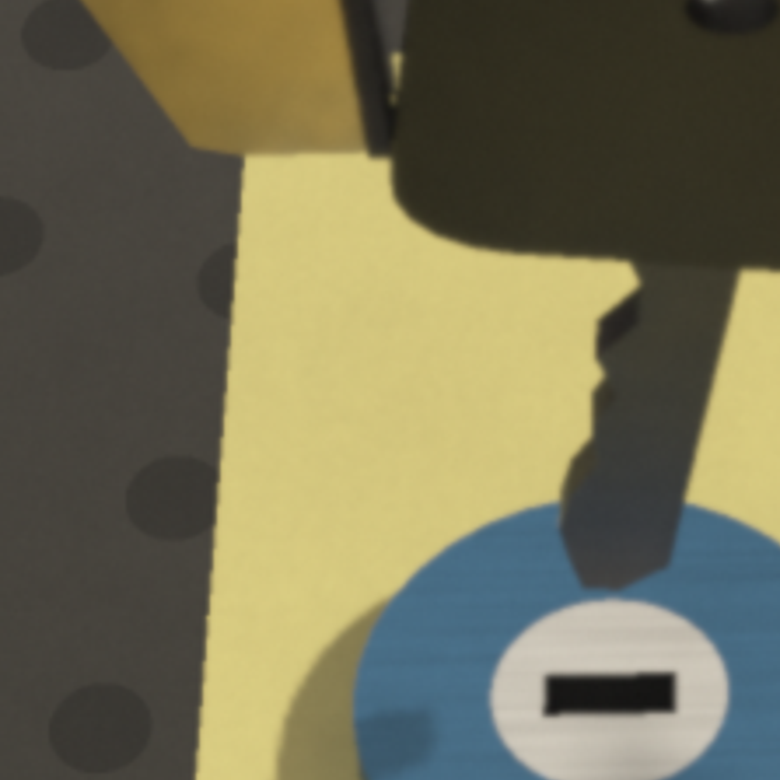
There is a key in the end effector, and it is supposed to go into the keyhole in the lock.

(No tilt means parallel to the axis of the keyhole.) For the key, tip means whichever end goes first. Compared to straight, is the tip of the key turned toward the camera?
No

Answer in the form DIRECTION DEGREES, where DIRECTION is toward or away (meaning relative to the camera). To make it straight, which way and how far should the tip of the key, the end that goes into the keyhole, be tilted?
toward 11

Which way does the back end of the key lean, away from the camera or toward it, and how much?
Toward the camera, 11 degrees.

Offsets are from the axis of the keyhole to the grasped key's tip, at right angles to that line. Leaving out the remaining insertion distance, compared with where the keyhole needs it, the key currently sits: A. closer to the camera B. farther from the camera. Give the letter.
B

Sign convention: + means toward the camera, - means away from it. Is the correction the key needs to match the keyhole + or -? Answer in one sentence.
The correction is +.

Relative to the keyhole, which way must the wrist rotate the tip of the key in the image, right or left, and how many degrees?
Right, 7 degrees

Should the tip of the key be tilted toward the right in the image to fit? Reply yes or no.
yes

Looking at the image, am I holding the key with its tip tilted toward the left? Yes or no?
Yes
